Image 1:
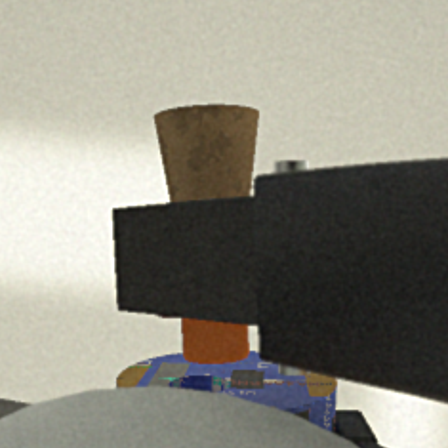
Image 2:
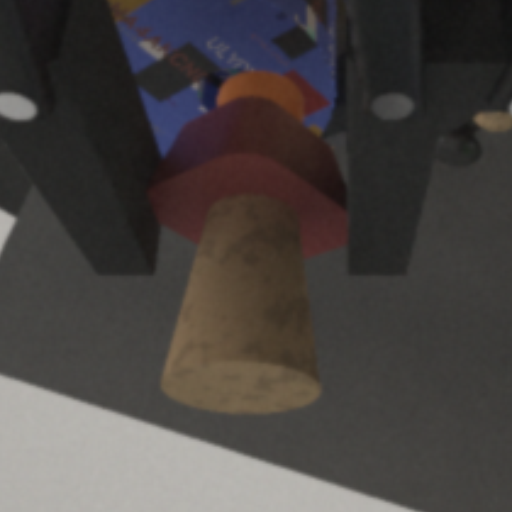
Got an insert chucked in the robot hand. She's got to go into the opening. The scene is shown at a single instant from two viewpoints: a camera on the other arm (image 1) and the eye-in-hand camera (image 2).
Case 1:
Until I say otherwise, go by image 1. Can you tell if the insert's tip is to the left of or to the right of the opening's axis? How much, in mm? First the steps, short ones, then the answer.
Tip at (216,356), opening at (199,384)
Gap along the axis ≈ 10.1 mm
Pushed straight in, it lands at (216,399)
Its miss has a component of 16.3 px to the right
Scale that way ≈ 4.2 px/mm
Offset = 16.3 / 4.2 = 3.9 mm
So: 3.9 mm right
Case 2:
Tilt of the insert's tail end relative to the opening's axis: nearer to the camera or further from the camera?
Further
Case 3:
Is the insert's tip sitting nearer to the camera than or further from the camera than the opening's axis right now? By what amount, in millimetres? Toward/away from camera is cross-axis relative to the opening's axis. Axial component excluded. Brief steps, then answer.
Image 1: tip at (216,356), opening at (199,384)
Image 2: tip at (261,97), opening at (236,95)
Let g be the gap along the axis, d the offset away from image 1's camera, and s the offset to the right in image 1
s ≈ 3.9 mm
In image 1 it looks 6.1 mm out along the axis: 0.95 g + 0.3 d = 6.1
In image 2 it looks 4.3 mm across the axis (right is positive): -0.62 d - 0.78 s = 4.3
Solving: g = 10.2 mm, d = -11.8 mm
So: 11.8 mm nearer
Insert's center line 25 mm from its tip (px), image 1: (211,244)
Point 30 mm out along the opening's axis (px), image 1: (199,262)
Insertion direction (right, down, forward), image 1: [0.00, 0.97, 0.24]
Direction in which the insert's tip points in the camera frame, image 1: [0.04, 0.98, 0.21]
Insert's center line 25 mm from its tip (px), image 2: (253,218)
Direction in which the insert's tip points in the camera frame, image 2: [0.00, -0.86, 0.50]
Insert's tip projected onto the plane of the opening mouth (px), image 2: (264,56)
